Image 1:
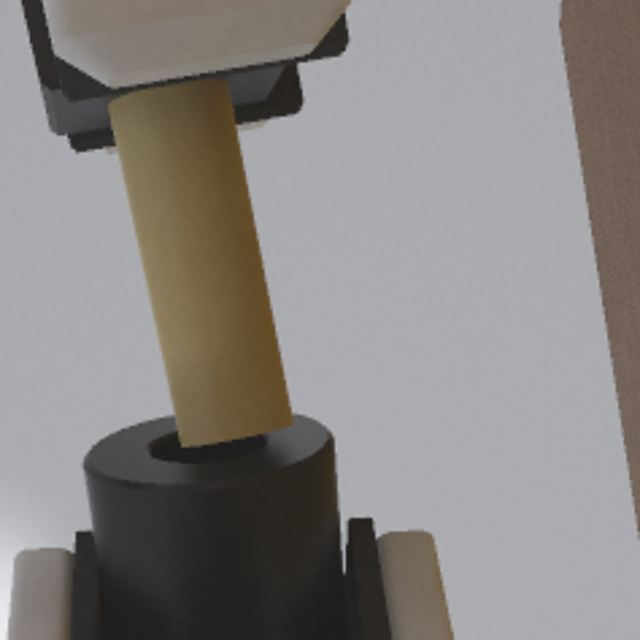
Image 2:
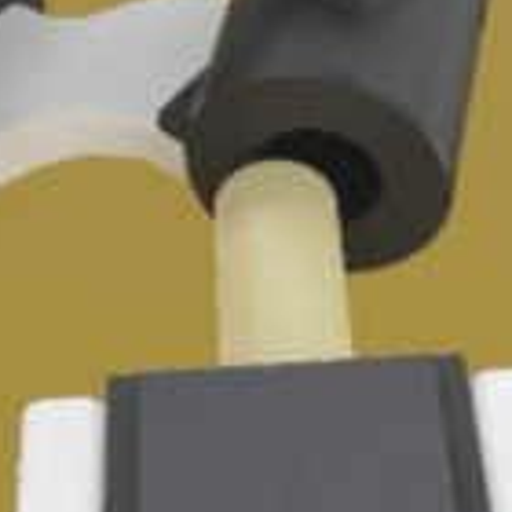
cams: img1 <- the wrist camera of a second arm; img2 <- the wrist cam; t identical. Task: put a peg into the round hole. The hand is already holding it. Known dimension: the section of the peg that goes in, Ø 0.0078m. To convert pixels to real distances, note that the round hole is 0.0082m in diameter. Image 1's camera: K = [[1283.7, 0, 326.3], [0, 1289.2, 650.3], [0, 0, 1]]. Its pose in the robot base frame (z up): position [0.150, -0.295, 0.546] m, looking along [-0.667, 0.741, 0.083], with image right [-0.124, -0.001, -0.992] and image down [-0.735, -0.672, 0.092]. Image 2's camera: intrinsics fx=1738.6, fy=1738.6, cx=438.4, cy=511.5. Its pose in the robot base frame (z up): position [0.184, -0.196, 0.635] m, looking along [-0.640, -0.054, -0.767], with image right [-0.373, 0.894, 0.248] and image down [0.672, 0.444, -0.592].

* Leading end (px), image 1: (237, 435)
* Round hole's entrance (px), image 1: (208, 443)
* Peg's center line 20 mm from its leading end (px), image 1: (174, 125)
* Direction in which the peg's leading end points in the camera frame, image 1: [0.19, 0.95, 0.24]
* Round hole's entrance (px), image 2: (317, 180)
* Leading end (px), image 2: (275, 209)
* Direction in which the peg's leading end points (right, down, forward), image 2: [-0.11, -0.75, 0.65]
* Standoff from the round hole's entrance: 1 mm
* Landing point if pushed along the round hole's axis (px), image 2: (278, 197)
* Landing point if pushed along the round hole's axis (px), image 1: (239, 450)
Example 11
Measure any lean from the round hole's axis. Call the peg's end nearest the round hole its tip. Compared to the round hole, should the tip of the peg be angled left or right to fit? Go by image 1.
Left.
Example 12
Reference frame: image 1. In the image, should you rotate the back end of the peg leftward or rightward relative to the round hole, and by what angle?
Rightward, 5.6°
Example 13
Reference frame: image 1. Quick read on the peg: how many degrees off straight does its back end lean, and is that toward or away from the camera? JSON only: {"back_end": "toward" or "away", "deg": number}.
{"back_end": "away", "deg": 13.0}
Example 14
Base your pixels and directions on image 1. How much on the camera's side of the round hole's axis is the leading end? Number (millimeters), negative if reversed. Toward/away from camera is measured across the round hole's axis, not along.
2
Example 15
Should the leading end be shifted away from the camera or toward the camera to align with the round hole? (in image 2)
Toward
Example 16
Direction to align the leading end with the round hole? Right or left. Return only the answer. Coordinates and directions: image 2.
Right
